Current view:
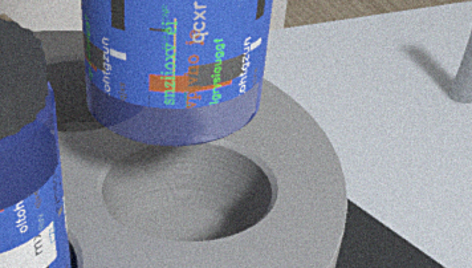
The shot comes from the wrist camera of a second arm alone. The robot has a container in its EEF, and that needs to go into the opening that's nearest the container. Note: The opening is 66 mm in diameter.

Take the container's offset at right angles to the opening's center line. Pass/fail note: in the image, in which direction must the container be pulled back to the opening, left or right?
Right
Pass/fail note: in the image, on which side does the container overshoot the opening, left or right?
Left
